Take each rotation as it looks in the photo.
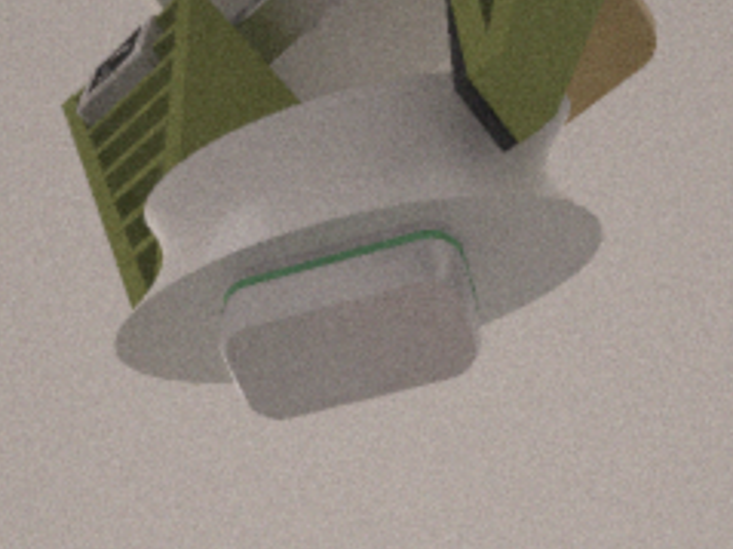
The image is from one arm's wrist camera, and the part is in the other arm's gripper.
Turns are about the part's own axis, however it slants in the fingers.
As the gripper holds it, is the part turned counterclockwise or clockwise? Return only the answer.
clockwise
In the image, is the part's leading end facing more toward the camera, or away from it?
toward
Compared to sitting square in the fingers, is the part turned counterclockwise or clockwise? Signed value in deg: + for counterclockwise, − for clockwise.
-23
